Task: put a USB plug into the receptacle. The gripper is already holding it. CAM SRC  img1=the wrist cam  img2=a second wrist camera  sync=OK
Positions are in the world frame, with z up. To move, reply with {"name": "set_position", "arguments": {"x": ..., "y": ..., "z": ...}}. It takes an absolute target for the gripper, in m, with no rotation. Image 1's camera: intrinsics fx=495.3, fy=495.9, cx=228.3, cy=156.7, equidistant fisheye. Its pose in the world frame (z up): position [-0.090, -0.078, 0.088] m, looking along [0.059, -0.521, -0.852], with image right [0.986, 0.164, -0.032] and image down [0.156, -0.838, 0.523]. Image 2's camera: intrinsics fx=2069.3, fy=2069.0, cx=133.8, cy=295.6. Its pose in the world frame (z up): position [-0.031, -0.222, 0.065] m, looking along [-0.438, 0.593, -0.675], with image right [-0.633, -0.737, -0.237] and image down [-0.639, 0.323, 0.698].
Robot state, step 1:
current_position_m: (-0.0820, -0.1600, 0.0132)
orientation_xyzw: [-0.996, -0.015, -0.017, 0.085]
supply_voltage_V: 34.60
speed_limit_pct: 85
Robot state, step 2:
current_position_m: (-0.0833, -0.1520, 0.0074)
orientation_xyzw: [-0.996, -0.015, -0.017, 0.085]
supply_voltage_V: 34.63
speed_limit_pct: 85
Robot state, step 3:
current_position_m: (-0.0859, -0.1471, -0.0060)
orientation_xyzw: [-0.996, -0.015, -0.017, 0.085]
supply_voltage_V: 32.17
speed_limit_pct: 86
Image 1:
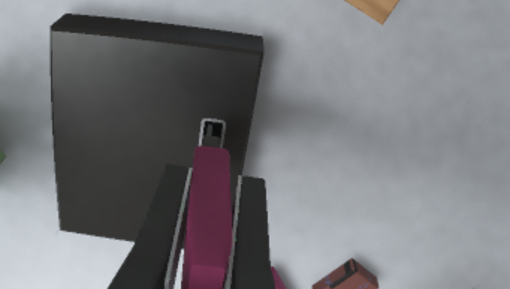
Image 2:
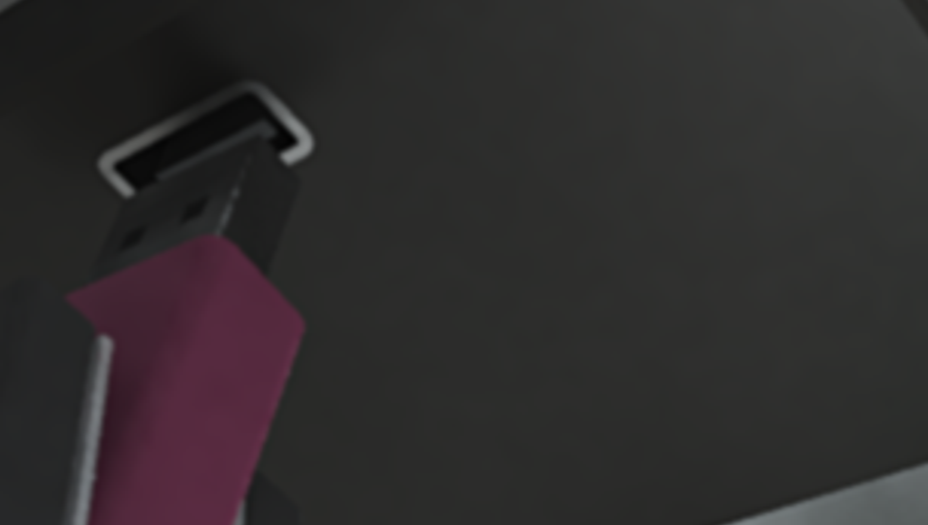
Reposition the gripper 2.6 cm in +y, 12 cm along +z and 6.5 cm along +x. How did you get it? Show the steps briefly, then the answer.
Now at (-0.0859, -0.1471, -0.0060)
Move by (0.0650, 0.0260, 0.1200)
x: -0.0859 + 0.0650 = -0.0209
y: -0.1471 + 0.0260 = -0.1211
z: -0.0060 + 0.1200 = 0.1140
Answer: {"name": "set_position", "arguments": {"x": -0.0209, "y": -0.1211, "z": 0.1140}}
